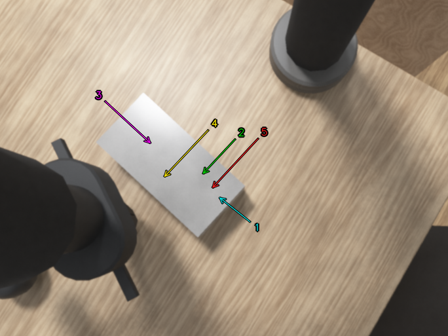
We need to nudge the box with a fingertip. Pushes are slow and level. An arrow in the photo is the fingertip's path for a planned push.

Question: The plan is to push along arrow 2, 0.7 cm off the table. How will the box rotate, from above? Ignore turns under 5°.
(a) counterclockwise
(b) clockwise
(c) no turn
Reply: b
